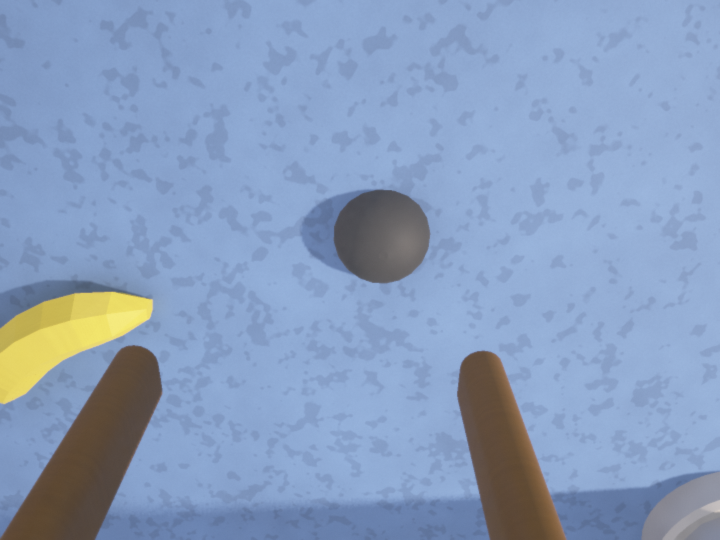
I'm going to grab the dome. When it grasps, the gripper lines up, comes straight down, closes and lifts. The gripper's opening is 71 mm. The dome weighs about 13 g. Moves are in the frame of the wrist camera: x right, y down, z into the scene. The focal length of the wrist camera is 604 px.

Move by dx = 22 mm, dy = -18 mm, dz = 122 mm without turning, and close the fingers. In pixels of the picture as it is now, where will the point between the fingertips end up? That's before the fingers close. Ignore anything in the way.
(381, 285)

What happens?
It slips out as the fingers close.

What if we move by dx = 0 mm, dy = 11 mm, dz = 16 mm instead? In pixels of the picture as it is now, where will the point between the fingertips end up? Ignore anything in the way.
(314, 406)

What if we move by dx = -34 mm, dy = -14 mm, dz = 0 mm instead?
(169, 317)

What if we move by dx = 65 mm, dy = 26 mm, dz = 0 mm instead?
(582, 482)

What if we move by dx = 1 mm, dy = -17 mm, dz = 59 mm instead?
(328, 296)
